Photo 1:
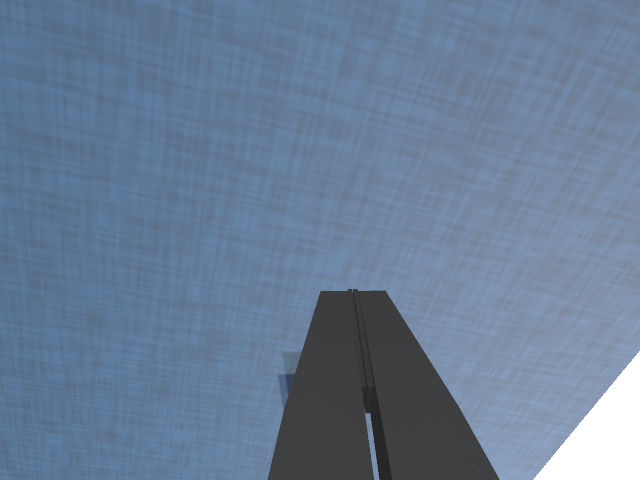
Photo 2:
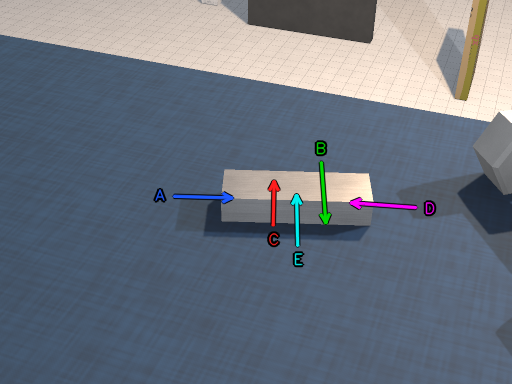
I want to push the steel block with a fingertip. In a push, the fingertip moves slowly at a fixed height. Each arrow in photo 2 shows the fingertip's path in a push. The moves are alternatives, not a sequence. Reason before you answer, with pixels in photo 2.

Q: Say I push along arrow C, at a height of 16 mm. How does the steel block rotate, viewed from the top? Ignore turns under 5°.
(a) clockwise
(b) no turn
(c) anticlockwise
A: Center of mass: (296, 197)
Path: (273, 225) to (274, 181)
Looking along the push, its line passes 16 mm left of the center of mass.
Pushing on the left turns it clockwise.
Answer: a

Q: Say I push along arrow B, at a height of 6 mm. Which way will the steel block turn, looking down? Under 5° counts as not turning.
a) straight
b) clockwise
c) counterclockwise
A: Center of mass: (296, 197)
Path: (321, 162) to (325, 222)
Looking along the push, its line passes 21 mm left of the center of mass.
Pushing on the left turns it clockwise.
Answer: b
